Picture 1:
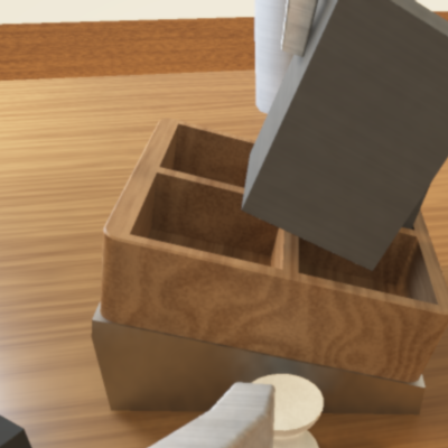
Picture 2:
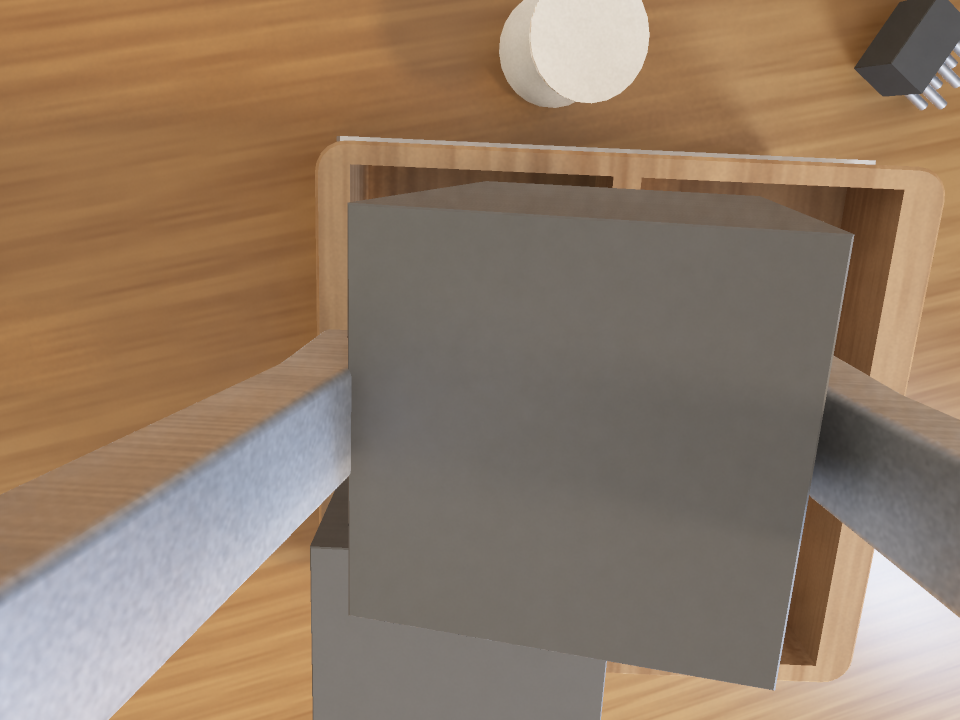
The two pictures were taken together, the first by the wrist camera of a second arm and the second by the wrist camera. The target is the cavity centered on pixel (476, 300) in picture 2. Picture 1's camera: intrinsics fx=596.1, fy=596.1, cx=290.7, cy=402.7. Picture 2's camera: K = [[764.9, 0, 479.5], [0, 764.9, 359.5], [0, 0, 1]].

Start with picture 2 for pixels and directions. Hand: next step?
Swing the gripped block's rear end 12° to the right, pivoting on its leading end. Shift the gripped block 28.5 mm to the left and 1.9 mm toward the top of the picture. Then guide it straight in.
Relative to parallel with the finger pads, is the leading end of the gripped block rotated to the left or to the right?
Right
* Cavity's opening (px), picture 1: (363, 252)
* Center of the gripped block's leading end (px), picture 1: (307, 210)
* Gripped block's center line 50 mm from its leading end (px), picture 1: (371, 91)
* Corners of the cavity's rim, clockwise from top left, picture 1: (298, 207), (417, 236), (438, 305), (298, 272)
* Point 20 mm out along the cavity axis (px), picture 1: (379, 210)
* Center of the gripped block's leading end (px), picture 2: (606, 319)
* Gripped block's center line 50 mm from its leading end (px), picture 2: (586, 385)
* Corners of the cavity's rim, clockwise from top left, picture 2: (350, 164), (613, 176), (591, 424), (350, 413)
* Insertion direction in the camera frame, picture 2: [0.01, -0.26, 0.96]
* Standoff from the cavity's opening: 12.5 mm
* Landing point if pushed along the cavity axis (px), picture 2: (598, 308)
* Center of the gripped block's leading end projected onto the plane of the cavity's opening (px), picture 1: (300, 237)
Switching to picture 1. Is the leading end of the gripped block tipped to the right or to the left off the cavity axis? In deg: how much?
Left, 12°
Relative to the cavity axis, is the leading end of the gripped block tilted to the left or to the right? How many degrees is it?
Left, 12°
